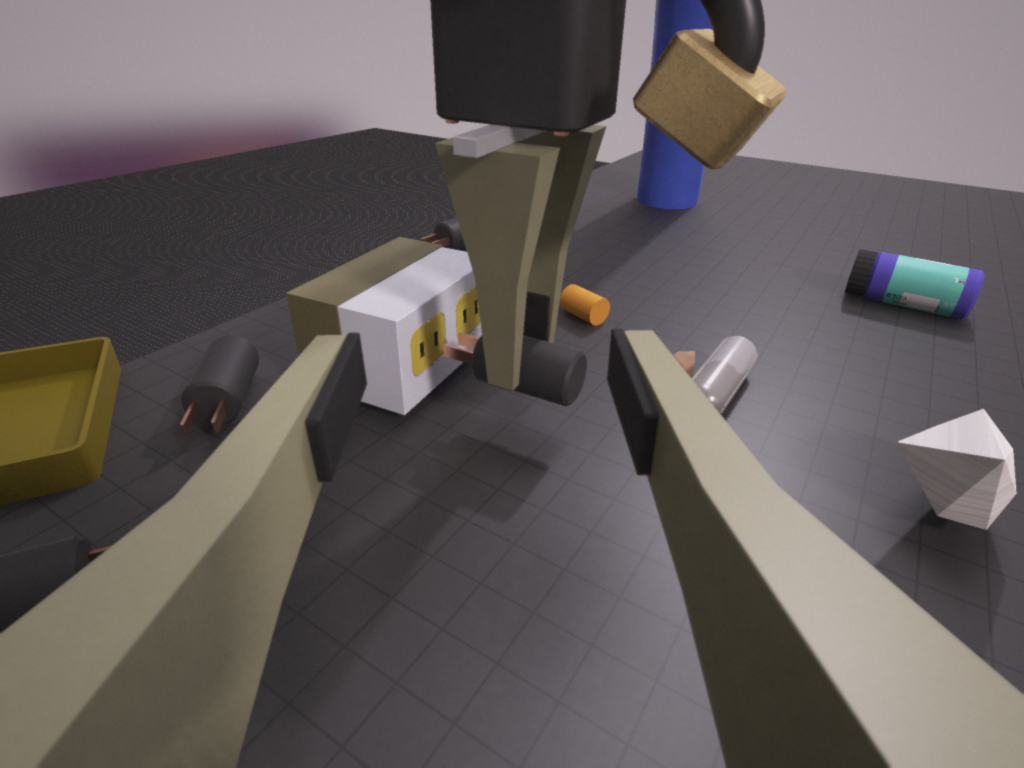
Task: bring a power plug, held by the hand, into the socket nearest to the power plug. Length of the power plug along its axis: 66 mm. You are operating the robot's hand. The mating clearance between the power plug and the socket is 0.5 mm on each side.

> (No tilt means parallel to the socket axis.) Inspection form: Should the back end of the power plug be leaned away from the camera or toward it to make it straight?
The back end should be leaned 1.7° away from the camera.
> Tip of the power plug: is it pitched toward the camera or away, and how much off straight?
Away, 1.7°
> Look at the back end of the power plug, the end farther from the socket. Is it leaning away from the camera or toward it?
Toward it
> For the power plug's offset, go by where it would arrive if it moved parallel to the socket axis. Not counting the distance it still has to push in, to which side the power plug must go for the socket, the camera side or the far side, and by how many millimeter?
To the camera side, 2 mm.
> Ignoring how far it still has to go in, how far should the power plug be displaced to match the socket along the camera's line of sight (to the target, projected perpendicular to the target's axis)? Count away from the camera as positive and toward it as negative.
-2 mm
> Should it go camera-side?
Yes.
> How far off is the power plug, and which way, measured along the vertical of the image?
3 mm toward the top
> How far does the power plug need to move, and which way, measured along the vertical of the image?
3 mm toward the bottom
